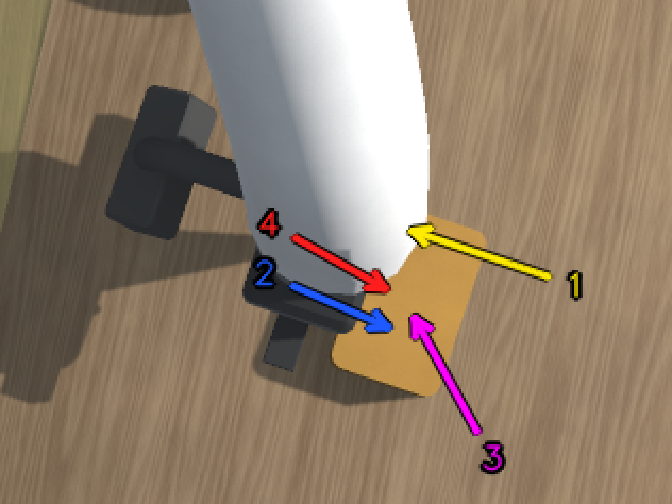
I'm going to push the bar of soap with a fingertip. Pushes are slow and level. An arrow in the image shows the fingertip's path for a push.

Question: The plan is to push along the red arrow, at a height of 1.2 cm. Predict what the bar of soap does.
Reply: It slides along with almost no turn.
